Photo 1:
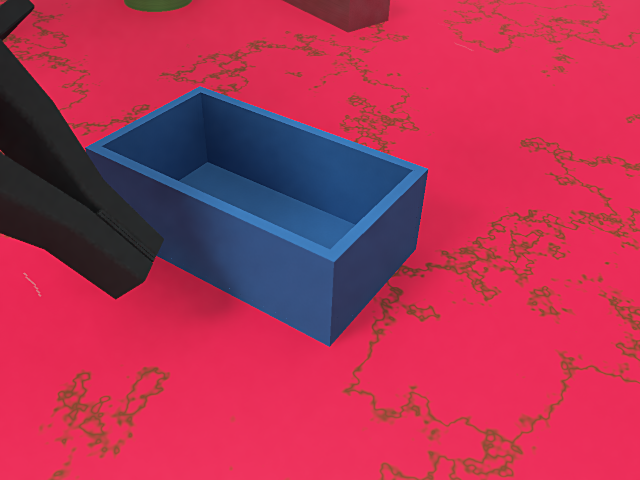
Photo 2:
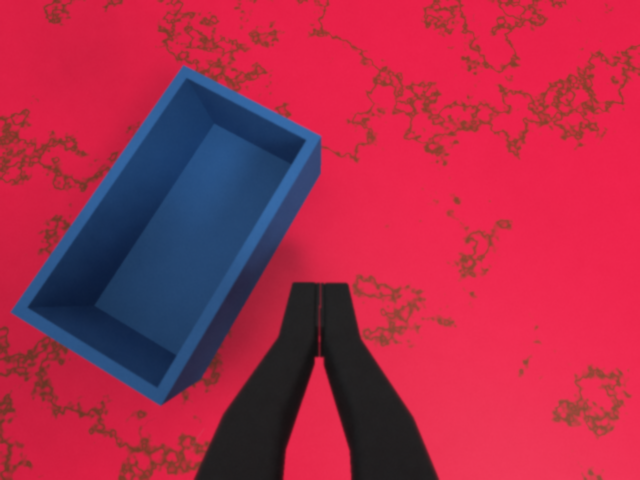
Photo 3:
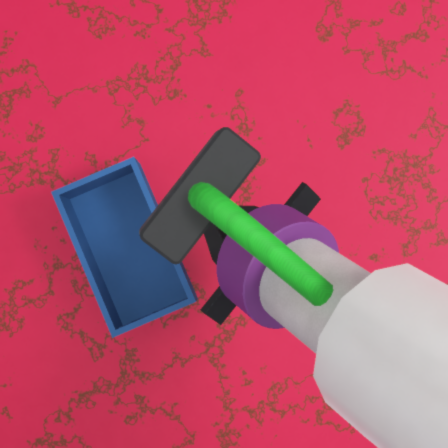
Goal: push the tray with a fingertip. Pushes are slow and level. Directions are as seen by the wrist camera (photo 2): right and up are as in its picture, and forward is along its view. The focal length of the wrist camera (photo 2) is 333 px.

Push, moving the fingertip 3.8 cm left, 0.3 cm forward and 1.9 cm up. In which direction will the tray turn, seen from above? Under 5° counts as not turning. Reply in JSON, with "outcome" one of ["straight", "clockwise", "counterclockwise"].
{"outcome": "straight"}

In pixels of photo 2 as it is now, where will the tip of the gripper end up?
(218, 243)

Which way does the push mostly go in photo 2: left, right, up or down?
left
